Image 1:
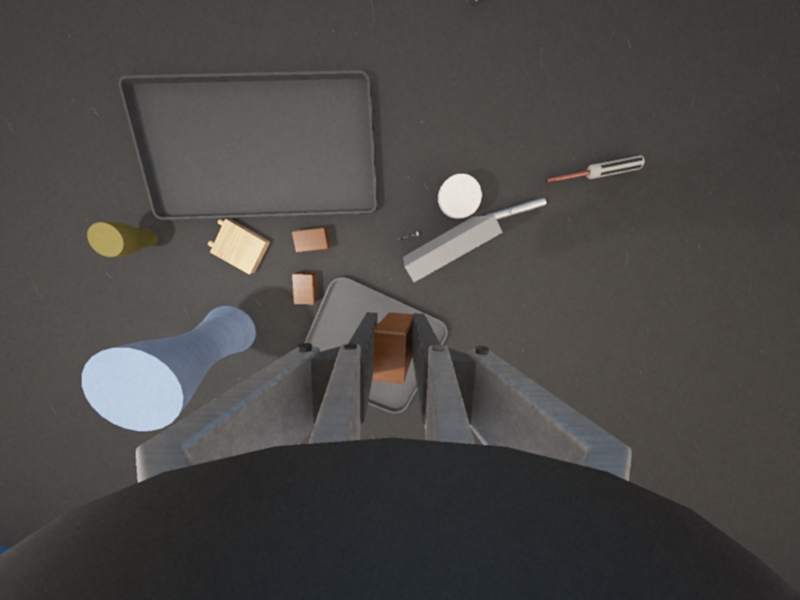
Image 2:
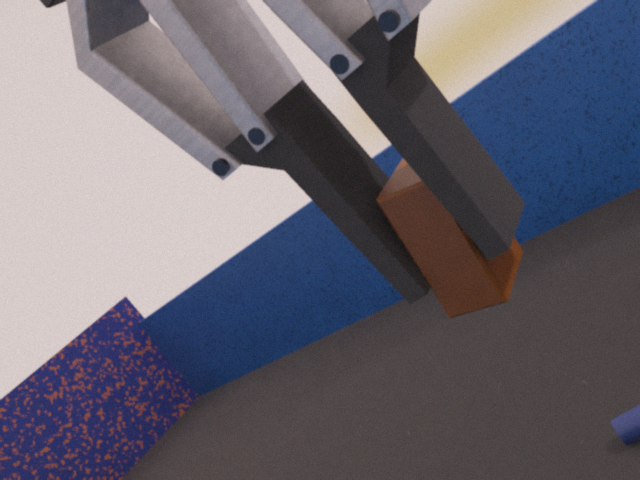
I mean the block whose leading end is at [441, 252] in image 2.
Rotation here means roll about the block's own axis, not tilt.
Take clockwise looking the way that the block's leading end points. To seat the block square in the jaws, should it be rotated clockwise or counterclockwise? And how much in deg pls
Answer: clockwise, 10.7°
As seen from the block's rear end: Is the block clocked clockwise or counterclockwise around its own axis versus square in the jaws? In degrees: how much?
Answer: counterclockwise, 10.7°
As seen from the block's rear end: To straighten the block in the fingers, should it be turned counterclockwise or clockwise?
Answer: clockwise
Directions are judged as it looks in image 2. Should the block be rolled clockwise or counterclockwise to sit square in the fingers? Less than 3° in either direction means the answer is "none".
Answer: counterclockwise
